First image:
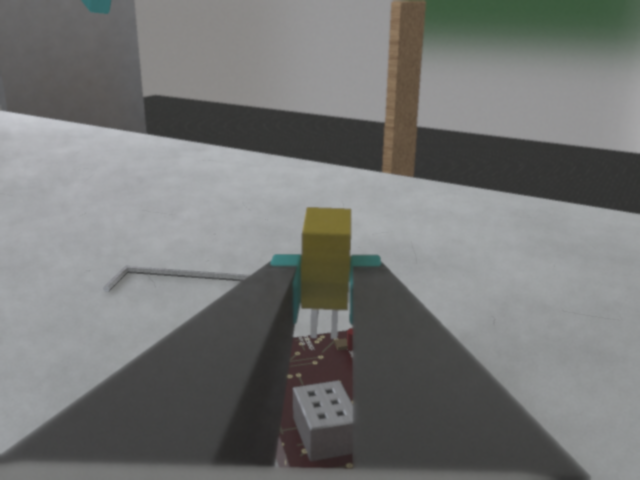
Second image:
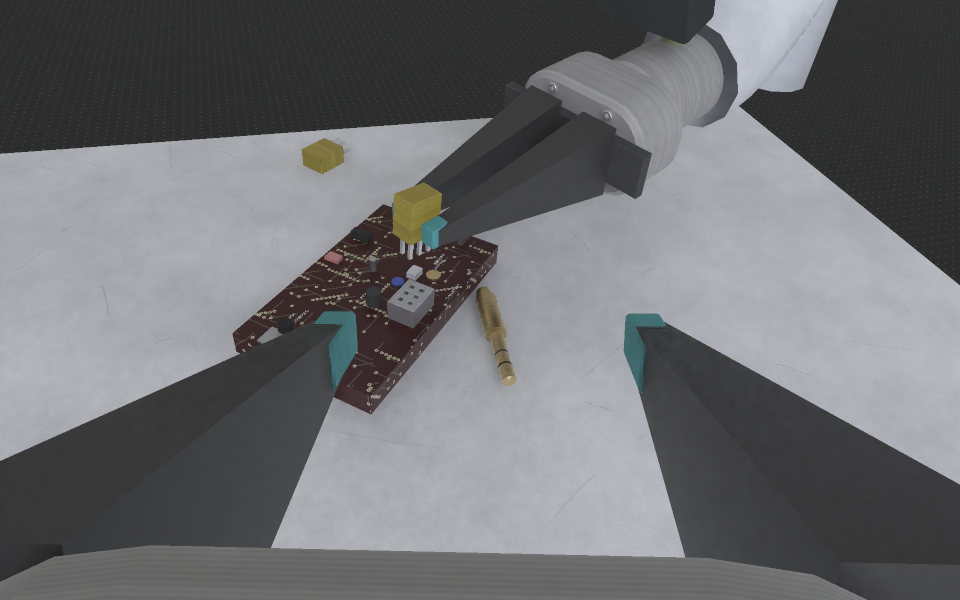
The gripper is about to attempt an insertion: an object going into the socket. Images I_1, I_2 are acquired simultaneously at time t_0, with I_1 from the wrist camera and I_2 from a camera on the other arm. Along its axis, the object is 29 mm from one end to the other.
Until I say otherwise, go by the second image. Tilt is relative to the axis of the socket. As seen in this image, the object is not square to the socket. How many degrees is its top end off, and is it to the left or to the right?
2 degrees, to the right
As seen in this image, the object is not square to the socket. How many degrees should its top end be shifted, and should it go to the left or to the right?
2 degrees, to the left
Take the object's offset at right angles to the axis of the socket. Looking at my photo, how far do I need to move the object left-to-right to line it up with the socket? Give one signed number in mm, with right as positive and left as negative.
-1.4 mm
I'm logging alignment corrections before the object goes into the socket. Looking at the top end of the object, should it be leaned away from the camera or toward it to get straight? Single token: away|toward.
toward
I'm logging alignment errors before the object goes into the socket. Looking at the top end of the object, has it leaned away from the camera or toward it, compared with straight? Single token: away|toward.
away
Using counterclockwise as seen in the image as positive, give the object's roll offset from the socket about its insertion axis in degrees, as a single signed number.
-19
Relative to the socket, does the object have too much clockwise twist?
Yes.
